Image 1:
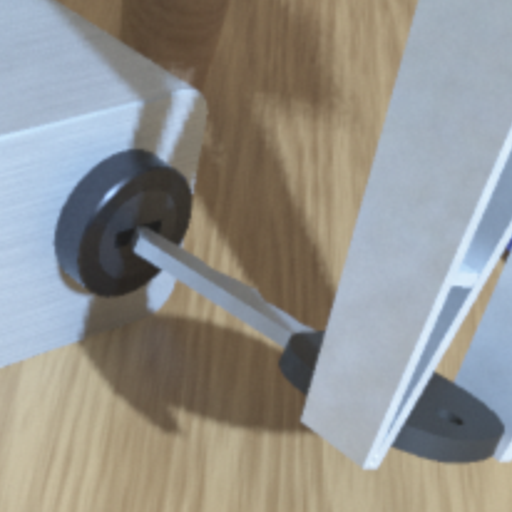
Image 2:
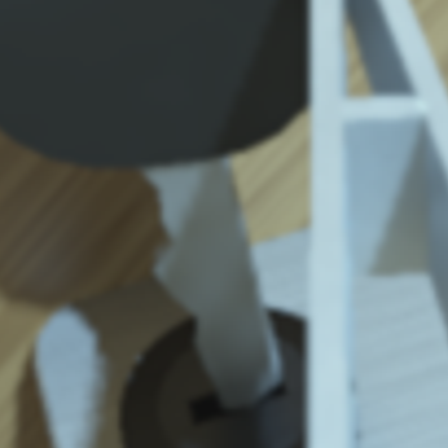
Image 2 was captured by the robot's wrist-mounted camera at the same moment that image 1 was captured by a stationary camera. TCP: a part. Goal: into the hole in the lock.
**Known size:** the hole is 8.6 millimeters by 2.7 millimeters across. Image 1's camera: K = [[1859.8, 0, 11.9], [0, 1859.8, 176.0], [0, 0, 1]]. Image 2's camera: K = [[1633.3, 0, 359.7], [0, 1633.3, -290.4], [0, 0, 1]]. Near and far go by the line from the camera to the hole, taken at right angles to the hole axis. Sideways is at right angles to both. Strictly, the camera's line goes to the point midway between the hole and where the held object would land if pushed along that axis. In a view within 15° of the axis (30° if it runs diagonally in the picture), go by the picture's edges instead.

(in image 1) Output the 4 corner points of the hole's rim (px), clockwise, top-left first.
(116, 232), (162, 218), (159, 235), (113, 249)
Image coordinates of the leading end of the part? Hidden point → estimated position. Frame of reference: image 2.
(237, 396)
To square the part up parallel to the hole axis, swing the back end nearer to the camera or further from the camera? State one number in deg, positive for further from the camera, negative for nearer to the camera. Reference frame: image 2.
1
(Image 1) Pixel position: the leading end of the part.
(139, 234)
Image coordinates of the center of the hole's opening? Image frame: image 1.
(137, 233)
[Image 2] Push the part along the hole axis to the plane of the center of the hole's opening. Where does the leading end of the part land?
(238, 398)
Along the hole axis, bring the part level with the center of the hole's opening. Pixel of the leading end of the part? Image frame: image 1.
(137, 233)
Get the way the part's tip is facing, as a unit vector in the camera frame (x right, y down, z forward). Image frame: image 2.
[0.13, 0.84, 0.52]
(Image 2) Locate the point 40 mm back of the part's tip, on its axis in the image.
(150, 68)
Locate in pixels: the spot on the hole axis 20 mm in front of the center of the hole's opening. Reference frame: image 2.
(218, 239)
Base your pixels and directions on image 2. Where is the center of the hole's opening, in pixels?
(237, 398)
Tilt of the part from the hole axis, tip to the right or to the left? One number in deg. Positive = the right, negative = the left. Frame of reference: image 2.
5
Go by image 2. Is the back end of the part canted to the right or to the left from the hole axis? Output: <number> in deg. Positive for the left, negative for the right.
5
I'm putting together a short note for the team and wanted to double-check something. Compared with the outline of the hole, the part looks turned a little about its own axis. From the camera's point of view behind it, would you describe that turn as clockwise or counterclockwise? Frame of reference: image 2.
Clockwise
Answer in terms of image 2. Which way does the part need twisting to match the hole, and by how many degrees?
Counterclockwise, 19°
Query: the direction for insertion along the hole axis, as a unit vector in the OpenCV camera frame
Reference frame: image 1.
[-0.60, -0.45, 0.66]
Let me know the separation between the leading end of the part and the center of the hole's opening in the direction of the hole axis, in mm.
0.3 mm
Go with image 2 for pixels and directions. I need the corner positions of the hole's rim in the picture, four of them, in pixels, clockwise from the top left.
(186, 401), (278, 370), (288, 394), (194, 426)
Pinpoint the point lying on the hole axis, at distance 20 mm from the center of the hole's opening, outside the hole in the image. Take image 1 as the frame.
(234, 304)
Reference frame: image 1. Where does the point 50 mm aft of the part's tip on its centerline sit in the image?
(424, 416)
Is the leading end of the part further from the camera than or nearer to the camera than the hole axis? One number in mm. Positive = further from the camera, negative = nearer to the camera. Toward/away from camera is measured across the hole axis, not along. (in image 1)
-0.1
